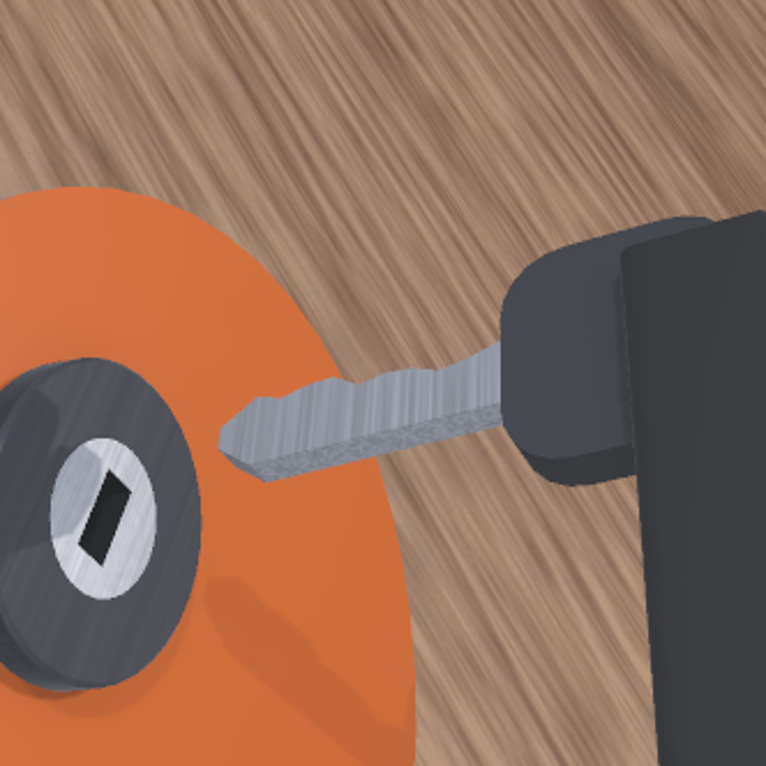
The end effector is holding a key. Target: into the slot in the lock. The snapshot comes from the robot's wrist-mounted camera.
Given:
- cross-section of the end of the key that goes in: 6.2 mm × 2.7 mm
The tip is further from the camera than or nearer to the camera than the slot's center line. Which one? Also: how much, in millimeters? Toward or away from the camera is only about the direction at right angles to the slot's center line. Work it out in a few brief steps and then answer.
Tip at (227, 447), slot at (105, 517)
Gap along the axis ≈ 10.1 mm
Pushed straight in, it lands at (125, 462)
Its miss has a component of 24.6 px further from the camera
Scale that way ≈ 8.46 px/mm
Offset = 24.6 / 8.46 = 2.9 mm
=> Further, 2.9 mm

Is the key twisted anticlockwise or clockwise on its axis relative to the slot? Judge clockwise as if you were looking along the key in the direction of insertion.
Anticlockwise

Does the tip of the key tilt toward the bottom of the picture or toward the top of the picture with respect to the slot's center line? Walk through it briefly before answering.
Tip at (227, 447)
30 mm back along its center line: (590, 356)
If it were straight, that would be at (578, 398)
The difference has a component of 41.6 px toward the top of the picture
At about 14.3 px/mm, that's 41.6 / 14.3 = 2.9 mm
Its back end leans asin(2.9 / 30) = 6° that way, so its tip points toward the bottom of the picture
=> Down

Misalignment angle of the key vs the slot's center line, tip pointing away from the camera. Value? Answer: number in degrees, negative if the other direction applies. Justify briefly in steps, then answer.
Tip at (227, 447)
30 mm back along its center line: (590, 356)
If it were straight, that would be at (578, 398)
The difference has a component of 22.8 px further from the camera
At about 5.55 px/mm, that's 22.8 / 5.55 = 4.1 mm
Its back end leans asin(4.1 / 30) = 8° that way, so its tip points nearer to the camera
=> -8
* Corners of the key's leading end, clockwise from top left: (220, 428), (237, 446), (235, 466), (217, 448)
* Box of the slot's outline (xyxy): [76, 468, 131, 567]
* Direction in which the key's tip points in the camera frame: [-0.92, 0.28, 0.27]
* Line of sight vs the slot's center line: 49°
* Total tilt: 10°
